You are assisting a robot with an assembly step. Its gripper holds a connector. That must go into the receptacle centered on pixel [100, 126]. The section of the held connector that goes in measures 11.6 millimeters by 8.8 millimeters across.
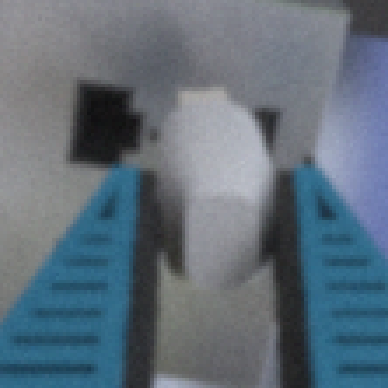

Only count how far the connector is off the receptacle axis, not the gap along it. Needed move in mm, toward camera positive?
-5.9 mm

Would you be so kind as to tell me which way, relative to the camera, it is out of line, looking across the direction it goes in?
Toward the camera

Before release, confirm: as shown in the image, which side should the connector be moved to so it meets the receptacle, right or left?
Left

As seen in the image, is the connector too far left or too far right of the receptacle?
Too far right

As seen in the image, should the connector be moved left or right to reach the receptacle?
Left

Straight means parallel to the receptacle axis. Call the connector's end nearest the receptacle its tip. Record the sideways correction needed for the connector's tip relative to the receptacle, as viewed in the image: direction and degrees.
Right, 4.4°

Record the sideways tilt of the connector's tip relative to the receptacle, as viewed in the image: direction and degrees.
Left, 4.4°

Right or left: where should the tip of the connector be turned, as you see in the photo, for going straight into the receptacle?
right

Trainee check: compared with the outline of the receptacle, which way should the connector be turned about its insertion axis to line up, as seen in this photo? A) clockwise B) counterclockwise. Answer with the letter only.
A

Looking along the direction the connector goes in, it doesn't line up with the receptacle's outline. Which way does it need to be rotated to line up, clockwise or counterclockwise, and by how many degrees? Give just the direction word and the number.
clockwise 10.2

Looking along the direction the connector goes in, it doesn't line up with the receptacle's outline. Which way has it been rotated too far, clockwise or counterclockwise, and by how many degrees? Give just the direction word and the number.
counterclockwise 10.2
